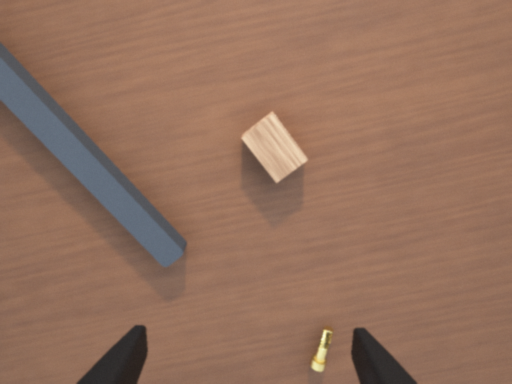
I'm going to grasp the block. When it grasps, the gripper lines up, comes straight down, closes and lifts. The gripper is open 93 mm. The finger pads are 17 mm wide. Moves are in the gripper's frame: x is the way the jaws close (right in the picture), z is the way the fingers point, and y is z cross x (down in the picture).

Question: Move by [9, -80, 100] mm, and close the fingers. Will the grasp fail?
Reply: No.

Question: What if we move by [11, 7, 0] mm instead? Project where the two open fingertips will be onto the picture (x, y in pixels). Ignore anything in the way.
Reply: [172, 352] and [375, 355]

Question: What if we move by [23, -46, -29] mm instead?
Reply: [181, 282] and [449, 285]

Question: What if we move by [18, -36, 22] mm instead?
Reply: [192, 246] and [385, 249]

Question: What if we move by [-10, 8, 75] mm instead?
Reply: [164, 273] and [307, 274]

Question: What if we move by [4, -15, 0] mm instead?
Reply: [153, 310] and [363, 312]

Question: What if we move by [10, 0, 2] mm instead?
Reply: [169, 336] and [372, 338]
